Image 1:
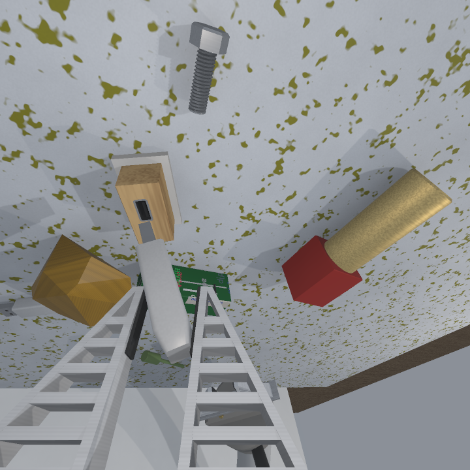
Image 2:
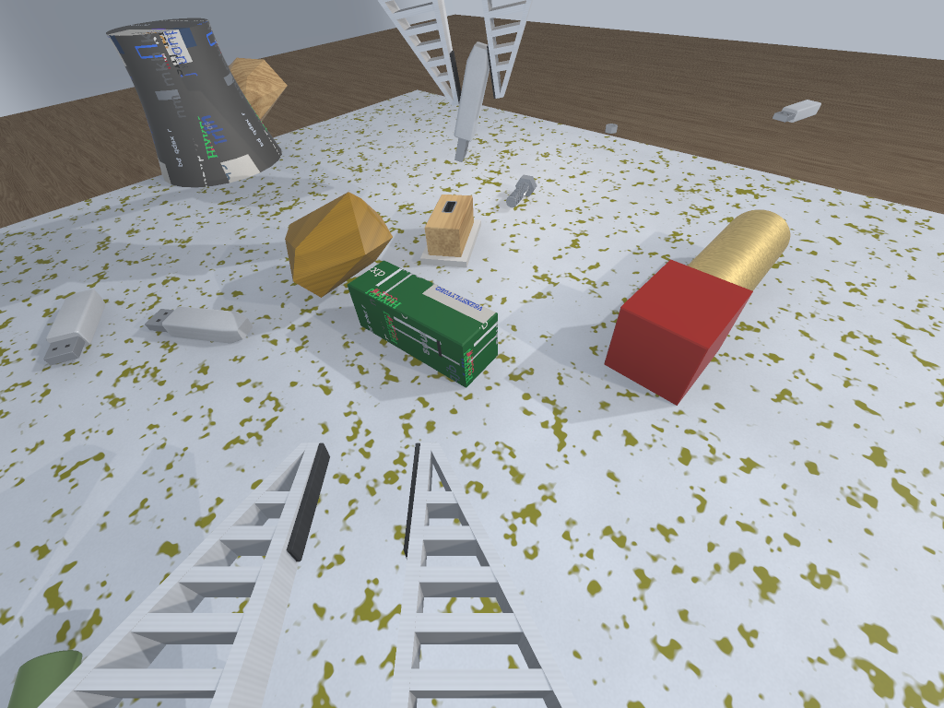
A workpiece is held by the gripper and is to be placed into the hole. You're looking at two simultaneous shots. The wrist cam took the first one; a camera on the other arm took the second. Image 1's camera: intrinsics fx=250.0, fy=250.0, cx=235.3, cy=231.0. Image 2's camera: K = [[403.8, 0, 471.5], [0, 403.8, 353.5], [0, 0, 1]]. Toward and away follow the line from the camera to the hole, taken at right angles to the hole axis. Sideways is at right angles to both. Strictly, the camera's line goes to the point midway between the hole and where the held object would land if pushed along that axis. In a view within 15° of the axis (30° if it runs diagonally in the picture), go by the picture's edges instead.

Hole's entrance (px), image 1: (143, 210)
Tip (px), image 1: (147, 232)
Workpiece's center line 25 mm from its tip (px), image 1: (160, 279)
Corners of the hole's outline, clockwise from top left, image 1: (134, 201), (145, 200), (151, 219), (141, 220)
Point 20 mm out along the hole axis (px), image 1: (138, 239)
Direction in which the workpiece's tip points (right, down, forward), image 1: [-0.40, -0.65, 0.65]
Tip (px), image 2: (460, 157)
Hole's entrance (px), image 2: (449, 206)
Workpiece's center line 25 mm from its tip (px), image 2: (470, 108)
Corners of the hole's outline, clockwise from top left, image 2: (447, 201), (455, 201), (451, 212), (443, 211)
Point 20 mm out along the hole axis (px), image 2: (446, 172)
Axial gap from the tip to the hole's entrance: 25.2 mm
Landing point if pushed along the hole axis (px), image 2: (463, 200)
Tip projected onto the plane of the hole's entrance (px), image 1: (152, 196)

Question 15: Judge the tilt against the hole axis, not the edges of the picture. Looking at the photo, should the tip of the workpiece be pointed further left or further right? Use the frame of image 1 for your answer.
It should be pointed further right.

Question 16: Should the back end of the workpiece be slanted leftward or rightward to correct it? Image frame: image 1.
It should be slanted leftward.

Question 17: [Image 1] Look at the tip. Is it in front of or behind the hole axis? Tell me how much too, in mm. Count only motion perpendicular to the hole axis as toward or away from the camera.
10.2 mm in front

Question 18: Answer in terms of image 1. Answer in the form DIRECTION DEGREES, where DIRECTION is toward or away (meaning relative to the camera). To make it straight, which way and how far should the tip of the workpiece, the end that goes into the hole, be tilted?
toward 6

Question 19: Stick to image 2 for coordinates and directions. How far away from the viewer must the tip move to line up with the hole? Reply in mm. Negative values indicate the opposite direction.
-6.5
